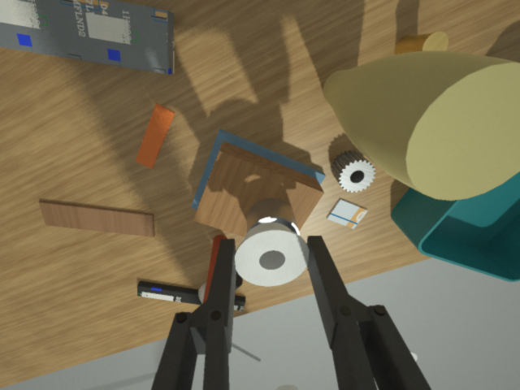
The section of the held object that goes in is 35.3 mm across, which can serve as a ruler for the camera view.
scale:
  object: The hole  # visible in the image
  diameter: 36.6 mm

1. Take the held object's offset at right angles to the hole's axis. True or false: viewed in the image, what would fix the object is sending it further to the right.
True
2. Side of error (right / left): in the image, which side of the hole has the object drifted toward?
Left
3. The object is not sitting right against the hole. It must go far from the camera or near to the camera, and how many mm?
Far from the camera, by 6.1 mm.
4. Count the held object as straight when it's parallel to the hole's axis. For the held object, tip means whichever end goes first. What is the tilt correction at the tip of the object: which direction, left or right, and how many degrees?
Right, 3°
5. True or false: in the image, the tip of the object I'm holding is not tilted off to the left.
False
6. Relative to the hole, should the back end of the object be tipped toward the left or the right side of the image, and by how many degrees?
Toward the left side, 3 degrees
